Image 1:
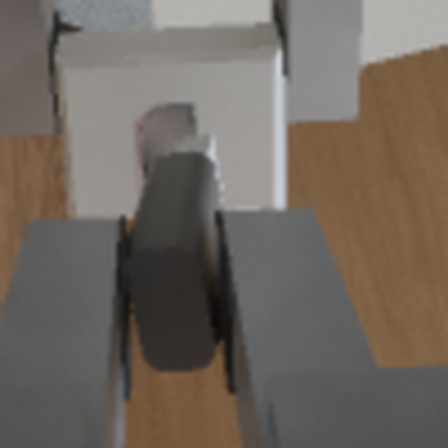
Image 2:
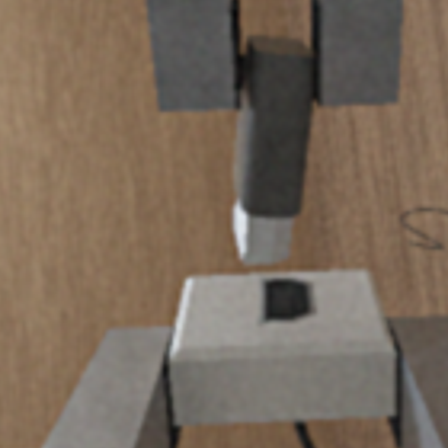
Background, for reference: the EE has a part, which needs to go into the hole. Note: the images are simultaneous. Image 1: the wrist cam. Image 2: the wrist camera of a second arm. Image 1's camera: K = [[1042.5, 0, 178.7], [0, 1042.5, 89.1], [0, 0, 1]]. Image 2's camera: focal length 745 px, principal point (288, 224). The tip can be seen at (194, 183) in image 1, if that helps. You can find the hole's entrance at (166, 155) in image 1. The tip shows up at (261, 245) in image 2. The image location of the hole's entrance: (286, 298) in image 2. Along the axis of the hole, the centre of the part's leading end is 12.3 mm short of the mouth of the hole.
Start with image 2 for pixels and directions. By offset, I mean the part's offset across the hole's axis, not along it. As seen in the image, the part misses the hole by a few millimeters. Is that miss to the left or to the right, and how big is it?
To the left, 5 mm
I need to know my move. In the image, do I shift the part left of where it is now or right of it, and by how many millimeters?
Right of it, 5 mm
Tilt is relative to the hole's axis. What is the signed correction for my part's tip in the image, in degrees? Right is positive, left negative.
7.5°
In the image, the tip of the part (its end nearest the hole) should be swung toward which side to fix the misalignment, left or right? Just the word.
right
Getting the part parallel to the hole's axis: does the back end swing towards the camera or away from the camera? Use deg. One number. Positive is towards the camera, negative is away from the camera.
-0.4
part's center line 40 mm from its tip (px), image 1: (170, 311)
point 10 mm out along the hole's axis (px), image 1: (167, 179)
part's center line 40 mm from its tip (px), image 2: (280, 45)
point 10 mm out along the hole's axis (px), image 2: (285, 254)
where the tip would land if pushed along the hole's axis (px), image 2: (263, 299)
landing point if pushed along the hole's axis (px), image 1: (191, 153)
